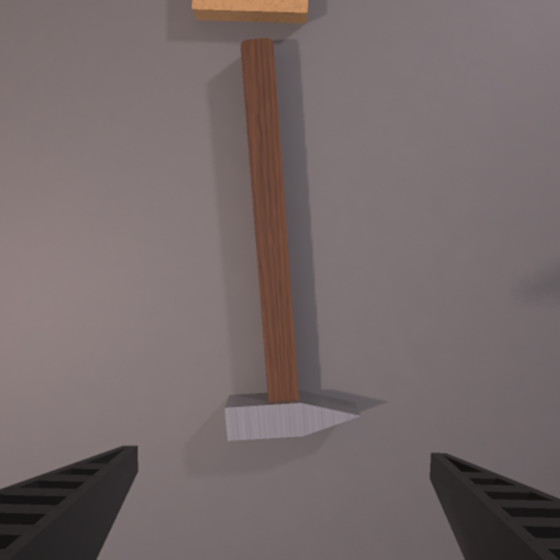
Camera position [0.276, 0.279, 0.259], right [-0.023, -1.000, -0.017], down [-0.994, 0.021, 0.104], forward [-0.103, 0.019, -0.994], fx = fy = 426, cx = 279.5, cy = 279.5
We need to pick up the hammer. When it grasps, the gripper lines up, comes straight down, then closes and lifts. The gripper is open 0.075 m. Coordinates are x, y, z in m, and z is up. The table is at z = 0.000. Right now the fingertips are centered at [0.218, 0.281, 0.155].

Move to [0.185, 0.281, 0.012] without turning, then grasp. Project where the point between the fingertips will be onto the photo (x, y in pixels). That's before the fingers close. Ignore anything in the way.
[286, 388]

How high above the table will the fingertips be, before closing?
0.012 m

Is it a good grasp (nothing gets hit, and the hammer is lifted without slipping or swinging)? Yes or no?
Yes
